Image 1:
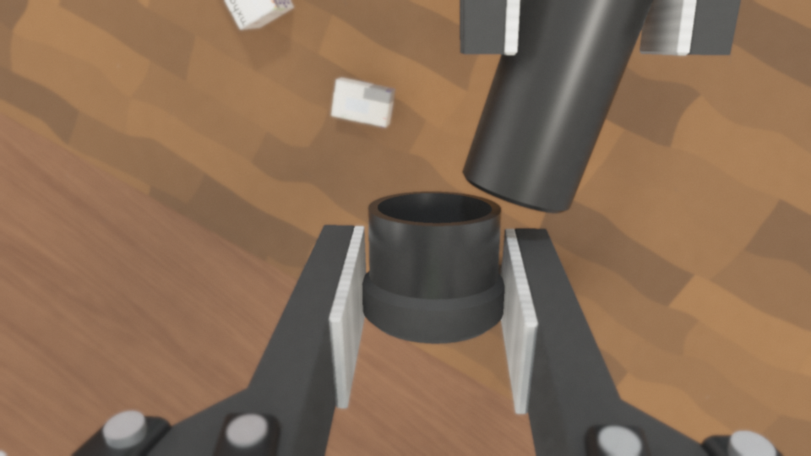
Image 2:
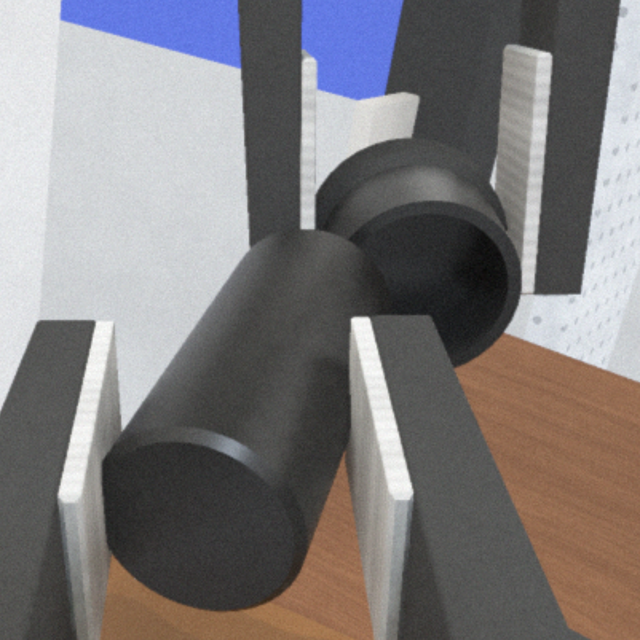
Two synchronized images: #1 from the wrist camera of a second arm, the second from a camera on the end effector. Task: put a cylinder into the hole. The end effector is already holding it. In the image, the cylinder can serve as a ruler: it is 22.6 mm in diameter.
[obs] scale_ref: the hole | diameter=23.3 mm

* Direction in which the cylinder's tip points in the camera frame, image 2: [0.31, -0.47, 0.82]
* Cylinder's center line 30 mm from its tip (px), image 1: (568, 43)
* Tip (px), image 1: (513, 193)
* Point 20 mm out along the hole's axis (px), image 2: (448, 361)
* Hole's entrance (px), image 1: (434, 206)
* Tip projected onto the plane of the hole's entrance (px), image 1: (513, 208)
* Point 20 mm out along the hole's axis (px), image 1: (436, 107)
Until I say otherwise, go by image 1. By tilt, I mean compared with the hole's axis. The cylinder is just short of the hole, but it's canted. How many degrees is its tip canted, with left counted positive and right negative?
+16°
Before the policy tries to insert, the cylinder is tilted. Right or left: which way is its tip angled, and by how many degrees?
Left, 16 degrees
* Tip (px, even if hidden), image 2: (311, 302)
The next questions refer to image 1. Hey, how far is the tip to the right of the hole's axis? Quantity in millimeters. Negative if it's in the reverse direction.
16
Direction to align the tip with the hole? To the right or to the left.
Left
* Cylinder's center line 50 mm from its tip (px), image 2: (201, 513)
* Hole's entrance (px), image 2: (423, 291)
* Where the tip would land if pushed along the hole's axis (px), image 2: (309, 292)
